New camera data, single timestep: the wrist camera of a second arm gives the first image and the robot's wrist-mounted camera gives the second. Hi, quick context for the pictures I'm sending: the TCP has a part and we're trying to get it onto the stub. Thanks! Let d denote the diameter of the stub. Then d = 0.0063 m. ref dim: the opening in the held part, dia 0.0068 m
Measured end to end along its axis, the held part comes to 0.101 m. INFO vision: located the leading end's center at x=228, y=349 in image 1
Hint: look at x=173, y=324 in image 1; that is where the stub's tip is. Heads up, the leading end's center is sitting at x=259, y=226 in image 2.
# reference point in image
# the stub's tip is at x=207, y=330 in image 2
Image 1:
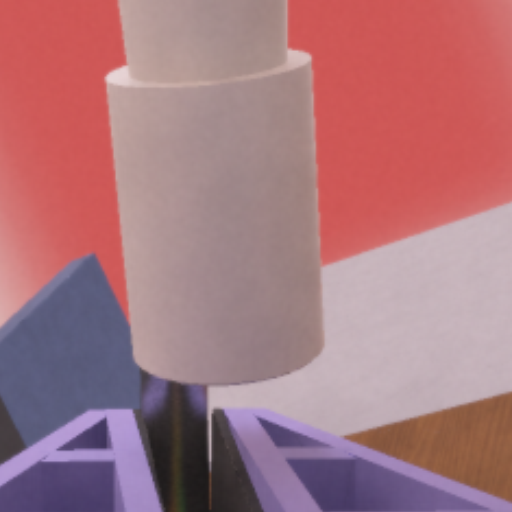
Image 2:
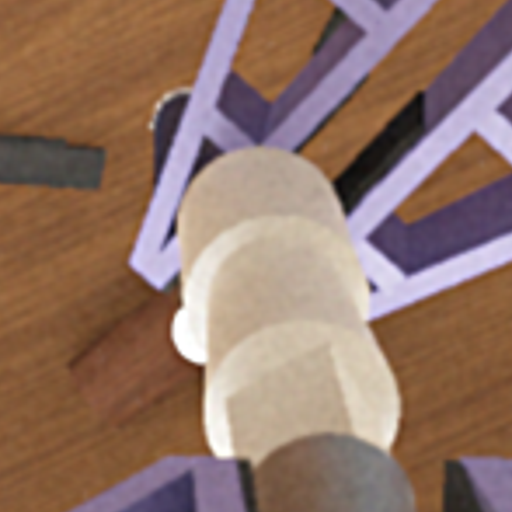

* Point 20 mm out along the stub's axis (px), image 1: x=169, y=107
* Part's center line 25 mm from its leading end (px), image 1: x=205, y=43
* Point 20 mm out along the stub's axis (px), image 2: x=213, y=389
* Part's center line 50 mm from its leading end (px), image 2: x=304, y=421
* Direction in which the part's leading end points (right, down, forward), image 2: [-0.01, -0.35, 0.94]
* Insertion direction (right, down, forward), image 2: [0.01, -0.28, 0.96]
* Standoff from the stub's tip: 2.2 mm
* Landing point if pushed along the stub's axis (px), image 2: x=257, y=221
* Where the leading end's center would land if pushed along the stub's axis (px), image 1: x=228, y=374

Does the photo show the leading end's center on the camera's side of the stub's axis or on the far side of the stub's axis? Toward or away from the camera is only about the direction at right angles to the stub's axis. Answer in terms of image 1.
Camera's side

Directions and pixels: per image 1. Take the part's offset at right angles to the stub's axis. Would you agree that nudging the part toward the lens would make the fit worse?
Yes

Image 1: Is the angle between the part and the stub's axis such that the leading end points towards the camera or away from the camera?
Towards

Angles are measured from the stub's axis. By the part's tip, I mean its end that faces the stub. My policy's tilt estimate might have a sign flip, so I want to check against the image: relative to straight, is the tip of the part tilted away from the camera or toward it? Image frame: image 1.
The tip is tilted toward the camera.

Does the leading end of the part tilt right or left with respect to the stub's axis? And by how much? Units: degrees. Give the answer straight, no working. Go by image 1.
Right, 3.8 deg

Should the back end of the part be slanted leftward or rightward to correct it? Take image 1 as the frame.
It should be slanted rightward.
